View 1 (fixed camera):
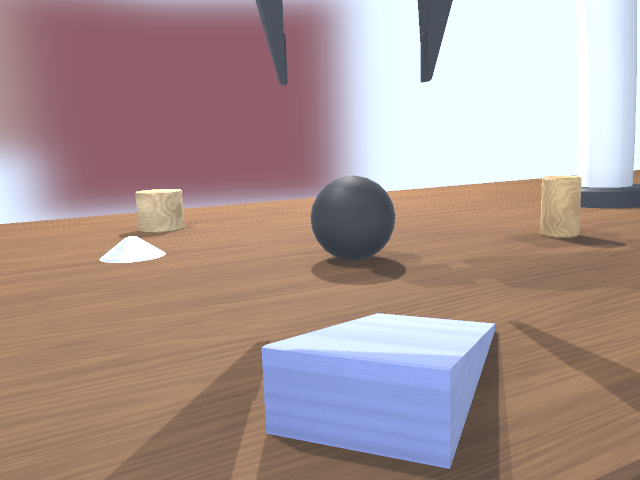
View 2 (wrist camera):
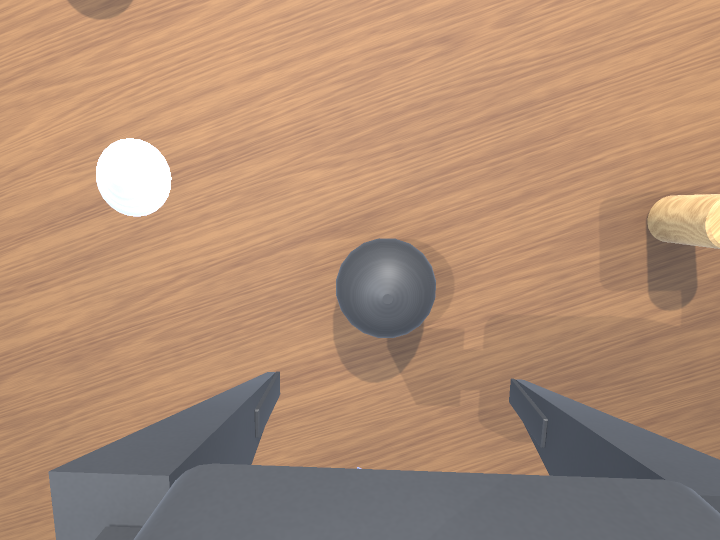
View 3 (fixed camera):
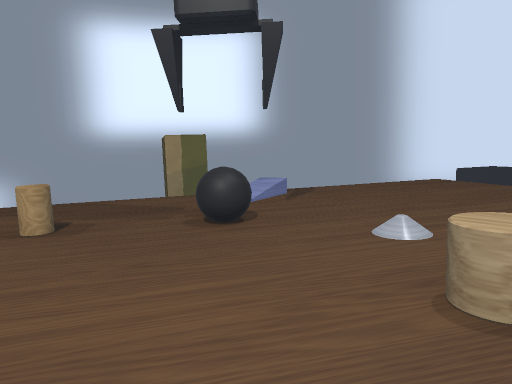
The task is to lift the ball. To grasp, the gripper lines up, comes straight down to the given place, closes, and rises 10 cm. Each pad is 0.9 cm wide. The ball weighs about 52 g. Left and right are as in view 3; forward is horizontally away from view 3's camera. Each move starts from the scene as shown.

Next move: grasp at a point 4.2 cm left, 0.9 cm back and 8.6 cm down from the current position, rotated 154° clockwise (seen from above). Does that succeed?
No

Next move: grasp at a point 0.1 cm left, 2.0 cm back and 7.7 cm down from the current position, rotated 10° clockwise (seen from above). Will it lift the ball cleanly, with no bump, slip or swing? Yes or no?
Yes

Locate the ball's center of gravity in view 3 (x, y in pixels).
(223, 194)

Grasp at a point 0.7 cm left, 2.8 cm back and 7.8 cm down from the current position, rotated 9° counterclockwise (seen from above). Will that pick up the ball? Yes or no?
Yes

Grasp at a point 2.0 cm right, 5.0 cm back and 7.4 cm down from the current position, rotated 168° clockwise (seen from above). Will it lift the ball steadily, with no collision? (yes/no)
no

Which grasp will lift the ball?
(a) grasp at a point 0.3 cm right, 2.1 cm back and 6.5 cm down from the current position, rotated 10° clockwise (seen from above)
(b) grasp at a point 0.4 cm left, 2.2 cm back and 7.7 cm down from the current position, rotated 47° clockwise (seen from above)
(b)

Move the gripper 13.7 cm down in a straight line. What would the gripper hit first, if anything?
The table

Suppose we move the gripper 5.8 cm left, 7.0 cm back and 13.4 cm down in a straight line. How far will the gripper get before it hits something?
About 7.9 cm

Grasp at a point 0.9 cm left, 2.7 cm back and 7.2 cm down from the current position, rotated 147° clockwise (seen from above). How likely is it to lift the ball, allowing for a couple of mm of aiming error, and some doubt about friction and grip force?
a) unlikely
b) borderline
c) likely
b

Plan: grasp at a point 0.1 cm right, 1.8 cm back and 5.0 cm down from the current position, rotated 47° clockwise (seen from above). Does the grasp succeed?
No.
